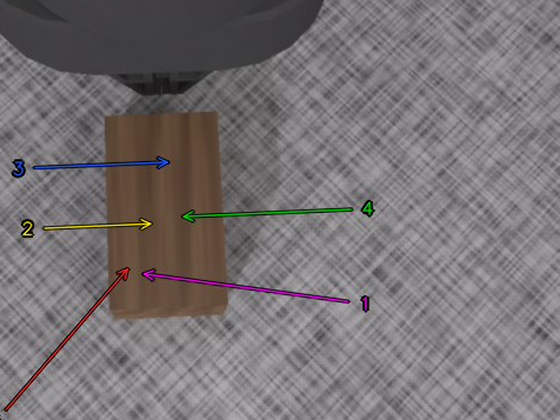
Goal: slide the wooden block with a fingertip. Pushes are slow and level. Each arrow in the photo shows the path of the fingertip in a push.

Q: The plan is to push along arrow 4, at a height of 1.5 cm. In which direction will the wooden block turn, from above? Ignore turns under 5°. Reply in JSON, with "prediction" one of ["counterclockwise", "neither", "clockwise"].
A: {"prediction": "neither"}
